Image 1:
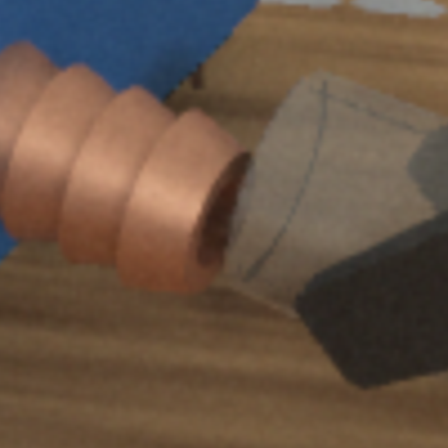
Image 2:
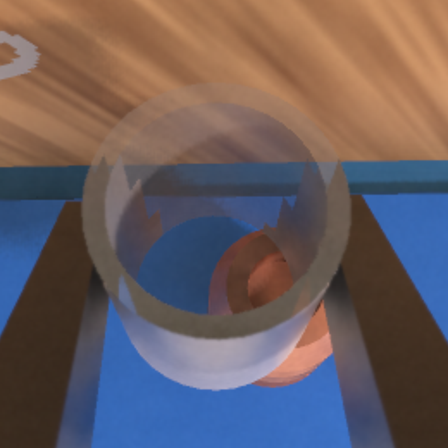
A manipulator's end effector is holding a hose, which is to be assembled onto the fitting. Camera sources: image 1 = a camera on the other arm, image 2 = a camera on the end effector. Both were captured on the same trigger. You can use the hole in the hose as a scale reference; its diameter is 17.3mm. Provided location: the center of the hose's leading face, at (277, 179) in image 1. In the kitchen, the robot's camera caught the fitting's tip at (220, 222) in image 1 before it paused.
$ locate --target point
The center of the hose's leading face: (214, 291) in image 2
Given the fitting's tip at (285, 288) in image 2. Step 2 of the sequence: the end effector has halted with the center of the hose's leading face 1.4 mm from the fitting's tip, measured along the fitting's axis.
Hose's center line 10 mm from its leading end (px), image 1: (386, 224)
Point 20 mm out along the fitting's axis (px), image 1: (446, 316)
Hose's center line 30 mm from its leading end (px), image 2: (216, 207)
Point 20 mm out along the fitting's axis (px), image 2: (306, 243)
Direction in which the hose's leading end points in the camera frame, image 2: [0.01, 0.37, 0.93]
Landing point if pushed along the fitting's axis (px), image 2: (214, 294)
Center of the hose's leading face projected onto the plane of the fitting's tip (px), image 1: (262, 173)
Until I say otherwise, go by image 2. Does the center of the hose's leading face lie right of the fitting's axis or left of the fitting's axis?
Left
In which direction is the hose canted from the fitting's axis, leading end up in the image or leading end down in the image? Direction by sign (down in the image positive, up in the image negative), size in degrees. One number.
1
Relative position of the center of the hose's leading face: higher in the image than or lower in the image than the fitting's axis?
Lower
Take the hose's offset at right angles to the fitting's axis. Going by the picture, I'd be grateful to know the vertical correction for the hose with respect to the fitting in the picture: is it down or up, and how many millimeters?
Up, 1 mm
